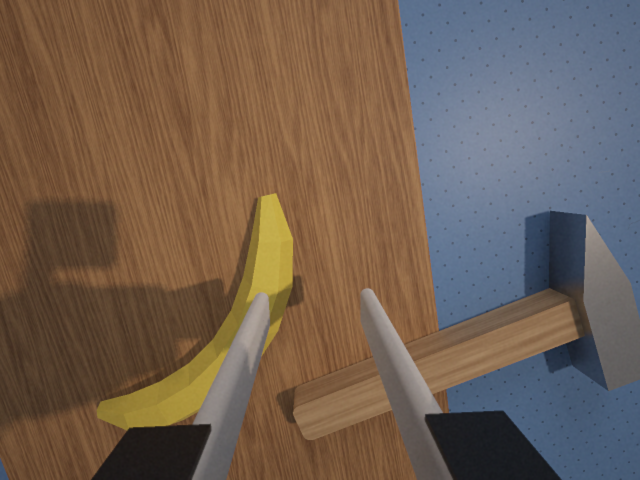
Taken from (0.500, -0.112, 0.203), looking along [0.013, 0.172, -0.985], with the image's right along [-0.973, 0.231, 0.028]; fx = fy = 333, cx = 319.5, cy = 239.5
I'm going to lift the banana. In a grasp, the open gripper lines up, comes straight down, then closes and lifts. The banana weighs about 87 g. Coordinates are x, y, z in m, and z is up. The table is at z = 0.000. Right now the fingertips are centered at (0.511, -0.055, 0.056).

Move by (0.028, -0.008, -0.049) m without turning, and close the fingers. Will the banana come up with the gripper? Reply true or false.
true

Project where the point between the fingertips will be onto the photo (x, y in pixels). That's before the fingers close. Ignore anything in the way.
(266, 276)

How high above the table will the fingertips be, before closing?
0.007 m
